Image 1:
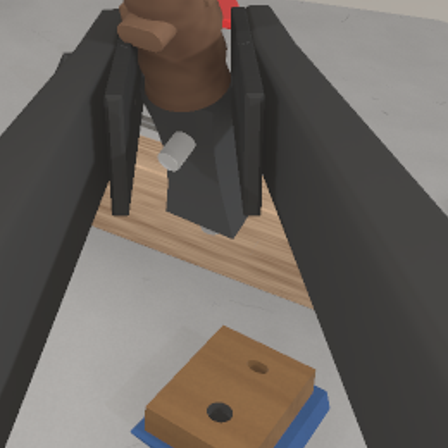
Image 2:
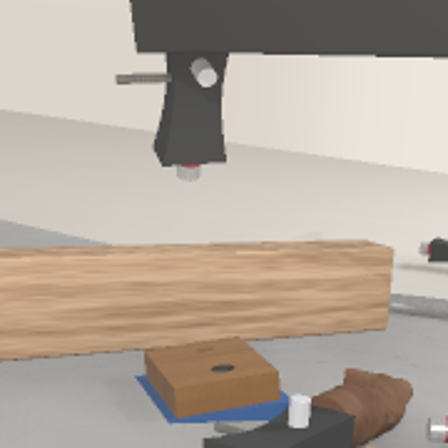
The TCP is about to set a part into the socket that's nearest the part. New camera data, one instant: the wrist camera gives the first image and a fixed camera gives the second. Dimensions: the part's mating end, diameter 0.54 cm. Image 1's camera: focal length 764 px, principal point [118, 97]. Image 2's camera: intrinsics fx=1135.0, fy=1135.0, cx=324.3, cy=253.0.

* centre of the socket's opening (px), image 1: [219, 412]
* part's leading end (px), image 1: [213, 224]
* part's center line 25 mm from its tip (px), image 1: [197, 137]
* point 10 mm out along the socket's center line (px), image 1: [222, 377]
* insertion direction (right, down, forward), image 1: [0.00, 0.91, 0.41]
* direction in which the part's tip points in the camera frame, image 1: [0.19, 0.71, 0.67]
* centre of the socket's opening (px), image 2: [222, 368]
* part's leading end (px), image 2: [188, 175]
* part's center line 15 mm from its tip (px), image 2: [192, 115]
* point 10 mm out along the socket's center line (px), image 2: [219, 327]
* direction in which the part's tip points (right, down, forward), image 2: [-0.12, 0.84, 0.52]
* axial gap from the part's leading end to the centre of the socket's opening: 46.5 mm
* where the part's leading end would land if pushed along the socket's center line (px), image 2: [203, 370]
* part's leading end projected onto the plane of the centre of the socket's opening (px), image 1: [203, 401]

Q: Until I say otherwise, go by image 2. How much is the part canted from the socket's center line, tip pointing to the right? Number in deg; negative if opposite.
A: -8

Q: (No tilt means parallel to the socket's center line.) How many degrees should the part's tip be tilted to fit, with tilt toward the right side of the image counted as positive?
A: 8°

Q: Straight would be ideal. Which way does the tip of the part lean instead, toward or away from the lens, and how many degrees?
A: Away from the lens, 21°

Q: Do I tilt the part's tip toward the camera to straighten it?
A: Yes.

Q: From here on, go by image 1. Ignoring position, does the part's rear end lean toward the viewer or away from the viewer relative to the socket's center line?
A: toward

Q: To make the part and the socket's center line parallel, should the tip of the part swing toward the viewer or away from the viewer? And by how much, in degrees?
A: toward, 20 degrees
